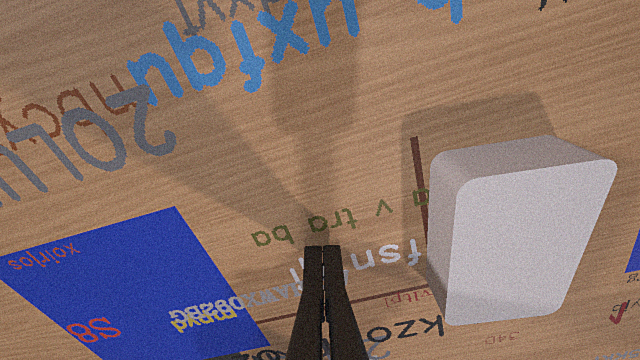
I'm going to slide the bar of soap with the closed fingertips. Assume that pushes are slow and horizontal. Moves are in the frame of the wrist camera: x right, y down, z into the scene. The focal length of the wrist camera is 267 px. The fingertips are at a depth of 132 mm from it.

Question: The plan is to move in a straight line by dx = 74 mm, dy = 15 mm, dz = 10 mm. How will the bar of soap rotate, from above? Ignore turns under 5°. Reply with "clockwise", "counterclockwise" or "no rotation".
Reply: counterclockwise

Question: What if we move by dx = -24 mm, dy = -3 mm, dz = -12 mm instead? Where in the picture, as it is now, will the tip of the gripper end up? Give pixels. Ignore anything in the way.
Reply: [269, 258]

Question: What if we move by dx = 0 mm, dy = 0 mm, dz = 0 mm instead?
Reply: [322, 256]

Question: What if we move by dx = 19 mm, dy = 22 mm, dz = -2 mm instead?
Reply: [360, 302]

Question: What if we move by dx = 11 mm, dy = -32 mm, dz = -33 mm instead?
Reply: [354, 195]
